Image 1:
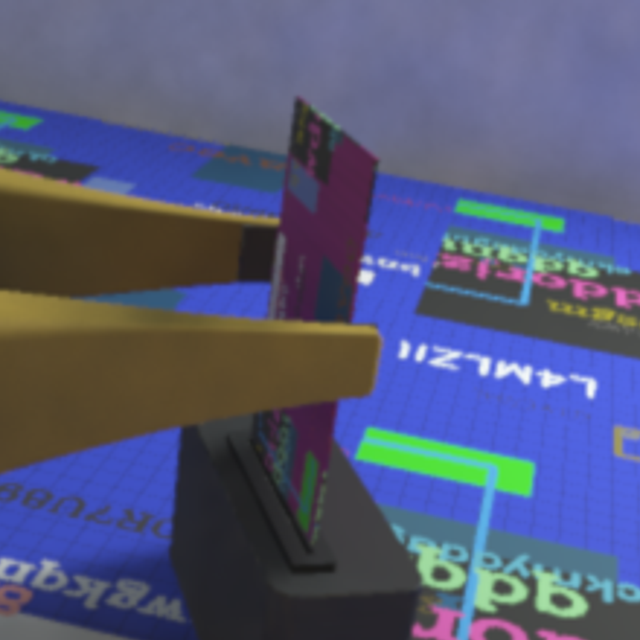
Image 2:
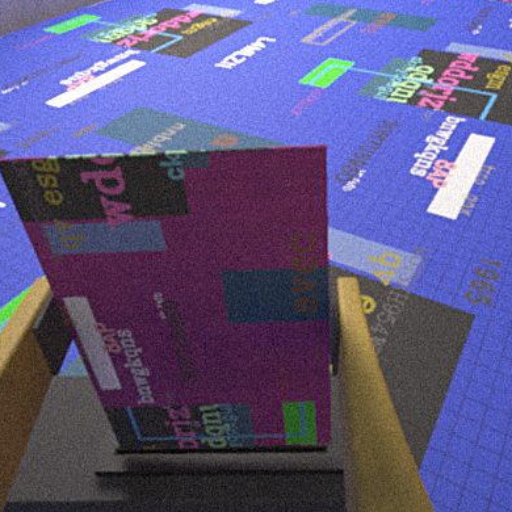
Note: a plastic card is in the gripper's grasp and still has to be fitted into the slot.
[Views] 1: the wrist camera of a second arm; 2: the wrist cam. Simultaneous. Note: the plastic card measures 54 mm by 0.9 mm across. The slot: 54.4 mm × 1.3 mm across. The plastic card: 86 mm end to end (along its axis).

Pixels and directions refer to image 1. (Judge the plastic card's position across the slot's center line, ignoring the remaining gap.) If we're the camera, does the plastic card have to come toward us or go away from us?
away from us
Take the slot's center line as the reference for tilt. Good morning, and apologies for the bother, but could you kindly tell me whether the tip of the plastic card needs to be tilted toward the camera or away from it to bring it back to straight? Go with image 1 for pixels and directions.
Away
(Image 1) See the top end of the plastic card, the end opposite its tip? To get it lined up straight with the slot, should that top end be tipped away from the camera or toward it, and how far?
Toward the camera, 2 degrees.
